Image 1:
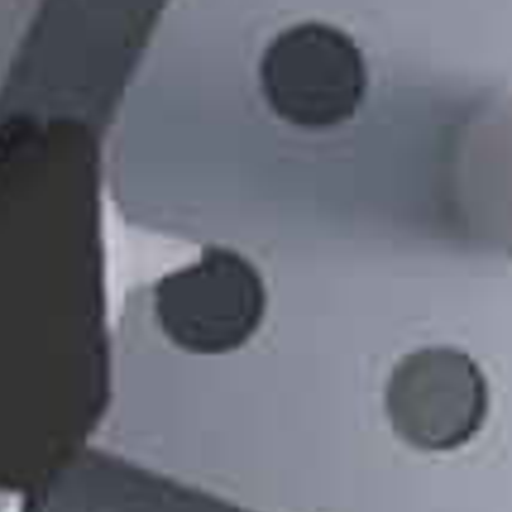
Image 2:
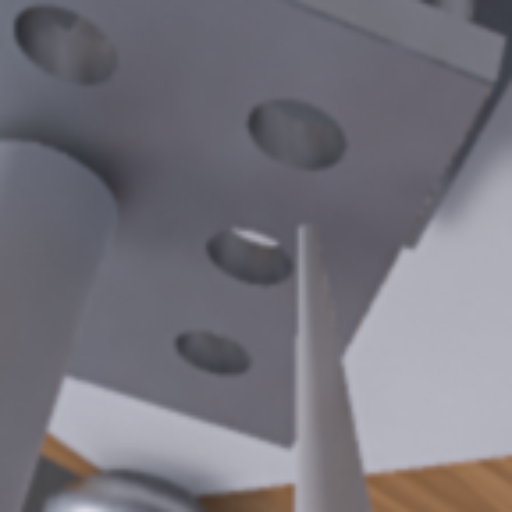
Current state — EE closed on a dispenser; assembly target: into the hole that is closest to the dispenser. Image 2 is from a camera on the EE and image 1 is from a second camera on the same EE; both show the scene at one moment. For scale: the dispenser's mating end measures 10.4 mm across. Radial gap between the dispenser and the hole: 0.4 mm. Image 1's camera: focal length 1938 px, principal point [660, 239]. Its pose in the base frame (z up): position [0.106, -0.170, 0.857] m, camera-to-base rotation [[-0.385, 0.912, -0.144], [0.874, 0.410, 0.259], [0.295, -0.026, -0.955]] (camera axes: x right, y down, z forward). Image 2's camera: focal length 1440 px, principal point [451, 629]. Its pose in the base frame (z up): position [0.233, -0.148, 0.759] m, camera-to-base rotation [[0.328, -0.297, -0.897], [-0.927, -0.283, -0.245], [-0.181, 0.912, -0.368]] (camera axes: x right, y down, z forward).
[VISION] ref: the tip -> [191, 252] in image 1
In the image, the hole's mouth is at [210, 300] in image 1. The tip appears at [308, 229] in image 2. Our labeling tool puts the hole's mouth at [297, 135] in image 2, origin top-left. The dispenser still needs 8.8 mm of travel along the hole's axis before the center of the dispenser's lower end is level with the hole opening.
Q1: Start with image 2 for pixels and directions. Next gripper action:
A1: Swing the dispenser's tail end 15 degrees to the left and 8 degrees away from the viewer, pivoting on its tip. Shift the dispenser 3.9 mm to the left and 3.7 mm toward the viewer. Then guide it straight in.
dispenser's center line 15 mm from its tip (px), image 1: [151, 254]
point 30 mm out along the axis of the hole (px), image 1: [235, 302]
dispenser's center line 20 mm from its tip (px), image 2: [321, 378]
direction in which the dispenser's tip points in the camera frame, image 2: [-0.11, -0.90, 0.43]
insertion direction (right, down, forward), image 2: [0.18, -0.91, 0.37]
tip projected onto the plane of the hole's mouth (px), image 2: [325, 167]
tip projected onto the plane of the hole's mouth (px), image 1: [186, 254]
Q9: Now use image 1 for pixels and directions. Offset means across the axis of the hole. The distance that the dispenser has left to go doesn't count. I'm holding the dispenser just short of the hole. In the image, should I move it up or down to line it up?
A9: down
